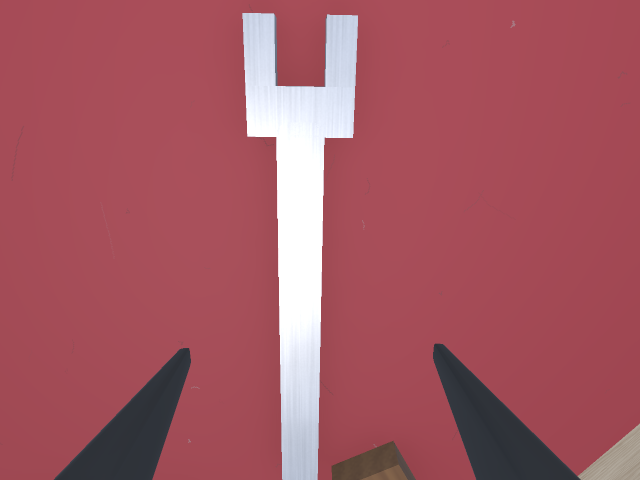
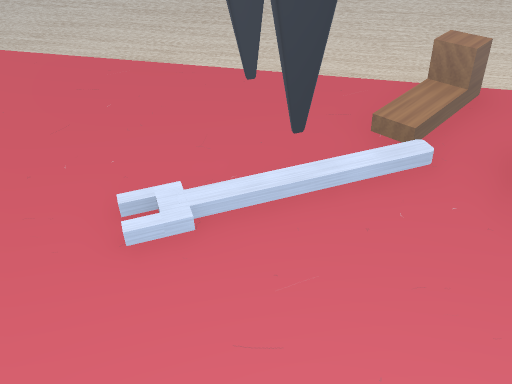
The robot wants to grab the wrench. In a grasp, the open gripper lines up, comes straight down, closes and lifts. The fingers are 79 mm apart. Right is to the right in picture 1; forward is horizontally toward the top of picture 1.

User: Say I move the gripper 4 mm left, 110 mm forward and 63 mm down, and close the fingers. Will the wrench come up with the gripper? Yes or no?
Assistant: No

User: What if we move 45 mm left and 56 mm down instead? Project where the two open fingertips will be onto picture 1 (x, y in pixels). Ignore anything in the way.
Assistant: (119, 281) and (298, 279)

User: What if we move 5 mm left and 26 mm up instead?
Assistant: (147, 414) and (442, 408)

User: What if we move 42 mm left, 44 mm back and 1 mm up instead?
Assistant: (81, 465) and (305, 460)
